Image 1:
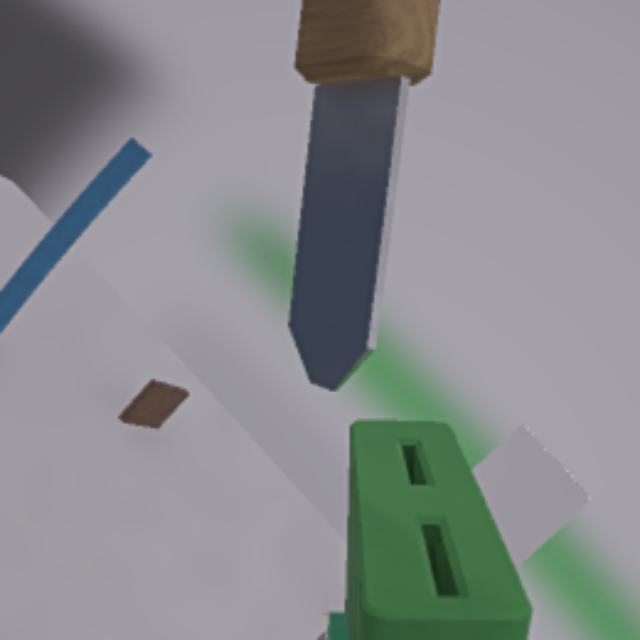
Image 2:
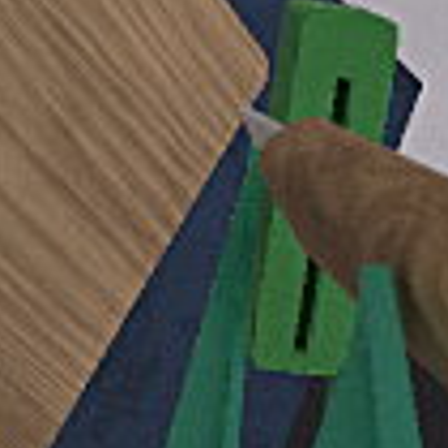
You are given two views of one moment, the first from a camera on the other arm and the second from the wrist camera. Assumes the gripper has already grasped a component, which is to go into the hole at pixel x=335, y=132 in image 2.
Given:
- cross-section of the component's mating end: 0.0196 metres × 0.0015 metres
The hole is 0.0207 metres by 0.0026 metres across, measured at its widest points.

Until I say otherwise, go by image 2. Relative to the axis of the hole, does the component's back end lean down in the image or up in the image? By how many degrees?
2.0° up
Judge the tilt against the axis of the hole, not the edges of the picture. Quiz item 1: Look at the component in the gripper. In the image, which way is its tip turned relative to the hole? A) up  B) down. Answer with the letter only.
B
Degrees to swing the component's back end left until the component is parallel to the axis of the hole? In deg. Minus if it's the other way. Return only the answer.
6.6
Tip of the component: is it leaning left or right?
Left.
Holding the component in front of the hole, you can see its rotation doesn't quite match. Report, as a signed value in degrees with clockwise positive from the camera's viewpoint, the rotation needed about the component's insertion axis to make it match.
+37.8 degrees
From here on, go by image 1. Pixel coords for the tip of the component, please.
(323, 387)
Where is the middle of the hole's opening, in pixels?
(413, 460)
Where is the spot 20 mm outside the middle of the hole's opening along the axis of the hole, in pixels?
(420, 340)
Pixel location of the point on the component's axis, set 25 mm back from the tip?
(342, 226)
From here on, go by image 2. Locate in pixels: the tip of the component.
(260, 149)
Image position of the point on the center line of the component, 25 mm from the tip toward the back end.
(287, 168)
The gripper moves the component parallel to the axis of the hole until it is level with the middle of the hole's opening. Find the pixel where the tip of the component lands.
(256, 139)
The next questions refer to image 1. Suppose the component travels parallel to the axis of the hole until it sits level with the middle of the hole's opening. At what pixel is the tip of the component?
(322, 465)
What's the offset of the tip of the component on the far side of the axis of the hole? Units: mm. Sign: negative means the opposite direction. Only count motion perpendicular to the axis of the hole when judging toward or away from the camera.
-4.3
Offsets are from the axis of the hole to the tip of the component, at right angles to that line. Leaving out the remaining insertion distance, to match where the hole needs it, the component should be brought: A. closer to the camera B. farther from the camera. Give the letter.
B
